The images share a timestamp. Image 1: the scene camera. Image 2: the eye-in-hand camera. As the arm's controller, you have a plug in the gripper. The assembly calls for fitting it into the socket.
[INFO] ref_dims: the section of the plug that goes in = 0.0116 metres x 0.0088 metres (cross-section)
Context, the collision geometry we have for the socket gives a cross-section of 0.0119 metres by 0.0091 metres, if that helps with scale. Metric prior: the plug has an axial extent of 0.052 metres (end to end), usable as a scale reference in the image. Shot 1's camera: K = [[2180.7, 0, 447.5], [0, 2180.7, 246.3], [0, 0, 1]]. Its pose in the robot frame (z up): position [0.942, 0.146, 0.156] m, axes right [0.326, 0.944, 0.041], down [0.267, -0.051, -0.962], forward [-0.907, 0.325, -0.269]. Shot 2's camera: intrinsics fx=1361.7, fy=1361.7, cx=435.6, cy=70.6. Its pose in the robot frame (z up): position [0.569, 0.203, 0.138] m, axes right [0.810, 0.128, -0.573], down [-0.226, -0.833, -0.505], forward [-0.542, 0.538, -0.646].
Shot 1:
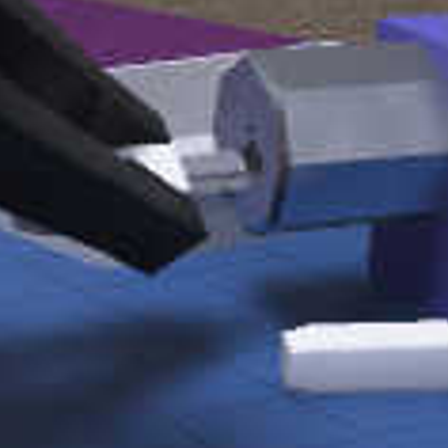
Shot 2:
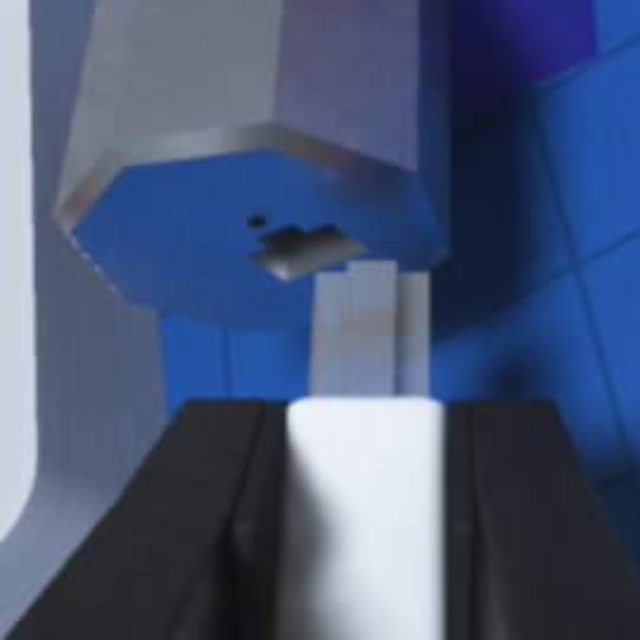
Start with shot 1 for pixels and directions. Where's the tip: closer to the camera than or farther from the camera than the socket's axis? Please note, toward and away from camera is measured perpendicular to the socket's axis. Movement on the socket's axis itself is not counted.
closer
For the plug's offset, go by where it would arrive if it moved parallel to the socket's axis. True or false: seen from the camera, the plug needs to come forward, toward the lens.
False
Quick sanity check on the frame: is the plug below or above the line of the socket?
Below
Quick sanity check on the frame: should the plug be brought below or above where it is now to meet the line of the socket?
Above
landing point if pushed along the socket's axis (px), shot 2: (375, 230)
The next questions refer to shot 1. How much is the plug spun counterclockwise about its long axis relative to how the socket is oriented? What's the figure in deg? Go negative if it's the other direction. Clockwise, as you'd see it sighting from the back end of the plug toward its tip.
-35
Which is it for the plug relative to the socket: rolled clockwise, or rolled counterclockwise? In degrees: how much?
35° clockwise
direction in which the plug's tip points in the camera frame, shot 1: [0.88, -0.09, 0.46]
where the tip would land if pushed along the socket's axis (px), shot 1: (268, 175)
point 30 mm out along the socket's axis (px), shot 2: (289, 522)
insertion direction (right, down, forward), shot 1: [0.88, -0.09, 0.46]
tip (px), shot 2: (373, 286)
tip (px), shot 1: (239, 178)
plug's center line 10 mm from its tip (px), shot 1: (197, 181)
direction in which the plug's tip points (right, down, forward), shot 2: [0.00, -0.79, 0.62]
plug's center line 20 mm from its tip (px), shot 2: (367, 471)
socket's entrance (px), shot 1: (252, 164)
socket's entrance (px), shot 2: (307, 253)
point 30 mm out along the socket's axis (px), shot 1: (127, 175)
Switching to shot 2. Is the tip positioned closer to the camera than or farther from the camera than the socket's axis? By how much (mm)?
5.5 mm closer
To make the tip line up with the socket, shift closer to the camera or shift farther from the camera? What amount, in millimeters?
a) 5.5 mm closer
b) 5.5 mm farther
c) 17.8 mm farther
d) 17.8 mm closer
b
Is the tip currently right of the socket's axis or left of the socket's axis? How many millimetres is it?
7.3 mm right
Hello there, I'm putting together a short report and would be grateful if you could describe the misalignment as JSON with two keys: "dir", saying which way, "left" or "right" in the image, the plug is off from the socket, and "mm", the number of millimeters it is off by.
{"dir": "right", "mm": 7.3}
